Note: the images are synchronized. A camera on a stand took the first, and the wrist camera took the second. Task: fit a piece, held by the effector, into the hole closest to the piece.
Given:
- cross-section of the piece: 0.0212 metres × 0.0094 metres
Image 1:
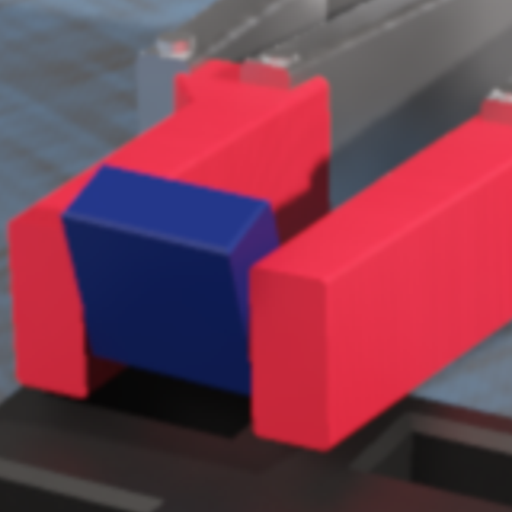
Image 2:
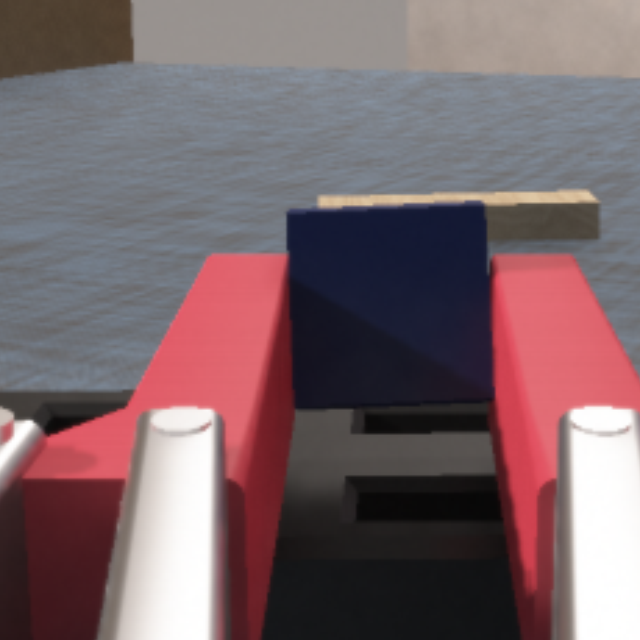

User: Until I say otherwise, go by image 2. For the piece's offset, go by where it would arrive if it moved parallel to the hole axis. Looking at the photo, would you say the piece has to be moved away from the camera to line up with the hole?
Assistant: No

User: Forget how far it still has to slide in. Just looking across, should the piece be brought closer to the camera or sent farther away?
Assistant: closer

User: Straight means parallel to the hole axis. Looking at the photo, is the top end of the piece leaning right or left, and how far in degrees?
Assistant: Left, 2°

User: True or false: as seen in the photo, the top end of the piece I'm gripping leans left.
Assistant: True

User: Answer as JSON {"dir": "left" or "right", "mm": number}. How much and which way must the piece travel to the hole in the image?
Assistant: {"dir": "right", "mm": 7}

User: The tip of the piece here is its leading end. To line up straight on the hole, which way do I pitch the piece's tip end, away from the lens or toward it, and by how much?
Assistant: Away from the lens, 14°
